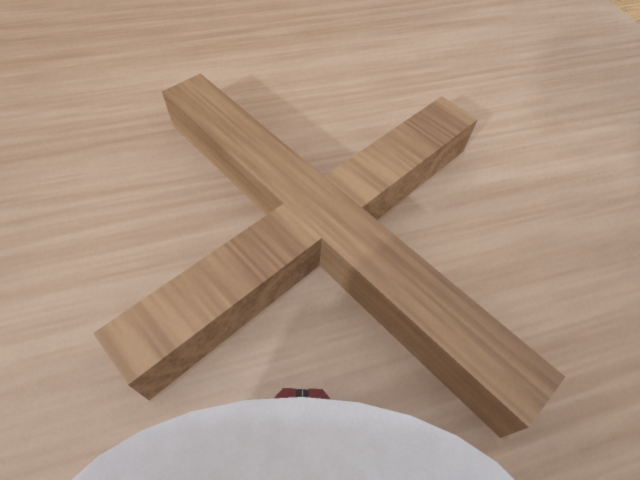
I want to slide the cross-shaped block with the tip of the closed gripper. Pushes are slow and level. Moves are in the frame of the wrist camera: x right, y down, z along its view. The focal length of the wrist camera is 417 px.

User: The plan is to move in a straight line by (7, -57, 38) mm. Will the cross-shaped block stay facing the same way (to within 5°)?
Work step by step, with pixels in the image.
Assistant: The push goes from (302, 396) to (326, 195).
In the image, it goes mostly up.
The center of mass is at (321, 220). Projected to the push's height, it's at (321, 228).
The push's line passes through the center of mass.
Pushing up, through the center of mass, slides it with almost no turn.
Answer: Yes.

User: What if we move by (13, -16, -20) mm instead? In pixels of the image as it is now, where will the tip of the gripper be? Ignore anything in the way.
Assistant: (360, 354)
